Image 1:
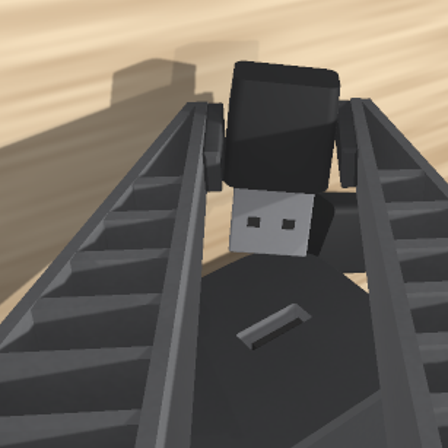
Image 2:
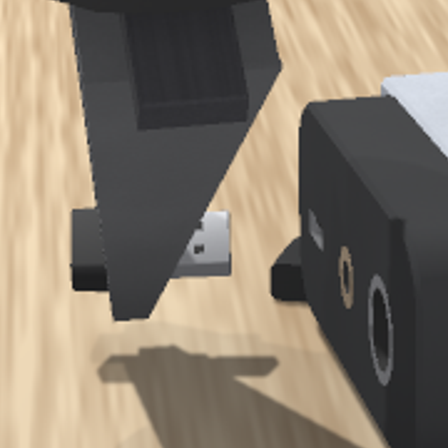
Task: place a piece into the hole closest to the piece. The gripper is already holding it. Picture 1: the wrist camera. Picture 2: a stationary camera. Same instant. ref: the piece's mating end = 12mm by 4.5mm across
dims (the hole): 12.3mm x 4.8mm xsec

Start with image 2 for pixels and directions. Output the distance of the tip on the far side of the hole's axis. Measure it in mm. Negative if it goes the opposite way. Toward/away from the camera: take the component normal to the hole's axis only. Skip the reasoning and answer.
0

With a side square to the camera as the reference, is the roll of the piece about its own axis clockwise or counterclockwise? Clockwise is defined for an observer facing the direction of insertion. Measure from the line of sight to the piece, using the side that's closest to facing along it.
counterclockwise

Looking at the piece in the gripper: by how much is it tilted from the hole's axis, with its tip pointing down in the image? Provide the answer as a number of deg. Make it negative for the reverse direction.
2

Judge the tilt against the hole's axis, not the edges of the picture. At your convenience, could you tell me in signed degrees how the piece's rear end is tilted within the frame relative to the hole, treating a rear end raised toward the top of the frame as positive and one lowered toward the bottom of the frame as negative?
+2°

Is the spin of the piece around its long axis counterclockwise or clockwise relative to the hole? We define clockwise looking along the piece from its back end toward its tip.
clockwise

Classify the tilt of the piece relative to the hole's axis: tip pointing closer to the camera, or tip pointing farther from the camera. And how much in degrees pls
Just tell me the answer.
closer, 10 deg

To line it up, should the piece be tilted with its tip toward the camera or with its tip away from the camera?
Tilt it 10° with its tip away from the camera.

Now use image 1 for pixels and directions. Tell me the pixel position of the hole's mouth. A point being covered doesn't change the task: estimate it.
(274, 325)

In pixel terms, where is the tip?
(267, 247)

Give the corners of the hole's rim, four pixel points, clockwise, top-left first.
(235, 334), (295, 302), (312, 317), (252, 350)

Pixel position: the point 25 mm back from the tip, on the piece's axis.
(284, 100)

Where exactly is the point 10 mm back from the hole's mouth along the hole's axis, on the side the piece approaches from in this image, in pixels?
(272, 279)

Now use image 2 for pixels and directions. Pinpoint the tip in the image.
(230, 243)

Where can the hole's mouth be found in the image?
(316, 230)

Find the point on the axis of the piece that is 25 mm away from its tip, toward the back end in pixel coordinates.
(95, 249)

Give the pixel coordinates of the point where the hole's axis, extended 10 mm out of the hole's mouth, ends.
(262, 234)

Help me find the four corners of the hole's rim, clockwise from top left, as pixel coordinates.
(309, 208), (322, 227), (322, 252), (310, 232)

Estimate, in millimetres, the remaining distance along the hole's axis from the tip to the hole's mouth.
16 mm

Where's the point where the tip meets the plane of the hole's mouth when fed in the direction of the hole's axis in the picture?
(316, 235)

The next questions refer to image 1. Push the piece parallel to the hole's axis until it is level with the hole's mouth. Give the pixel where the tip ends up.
(270, 322)

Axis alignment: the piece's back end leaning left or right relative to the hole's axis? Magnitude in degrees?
right, 8 deg

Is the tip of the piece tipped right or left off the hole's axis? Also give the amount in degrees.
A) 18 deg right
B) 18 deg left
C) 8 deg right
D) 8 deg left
D
